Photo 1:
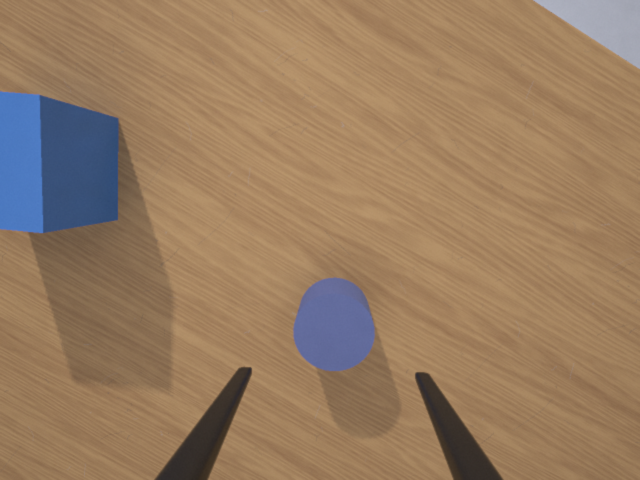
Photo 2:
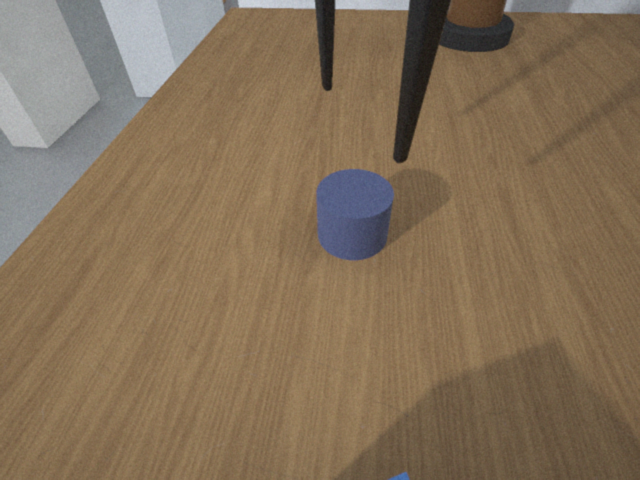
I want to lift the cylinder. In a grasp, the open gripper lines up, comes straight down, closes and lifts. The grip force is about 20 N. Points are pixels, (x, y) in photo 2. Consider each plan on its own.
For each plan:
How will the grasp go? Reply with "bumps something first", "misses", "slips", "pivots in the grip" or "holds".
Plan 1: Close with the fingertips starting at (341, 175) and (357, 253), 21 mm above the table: holds
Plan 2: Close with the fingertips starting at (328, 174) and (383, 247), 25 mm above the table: holds
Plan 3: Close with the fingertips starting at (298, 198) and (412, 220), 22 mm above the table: holds
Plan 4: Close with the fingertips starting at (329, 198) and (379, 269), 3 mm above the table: holds
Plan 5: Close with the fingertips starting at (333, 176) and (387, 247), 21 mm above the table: holds
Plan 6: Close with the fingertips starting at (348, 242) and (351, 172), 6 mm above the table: bumps something first
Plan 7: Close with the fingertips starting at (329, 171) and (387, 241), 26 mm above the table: holds
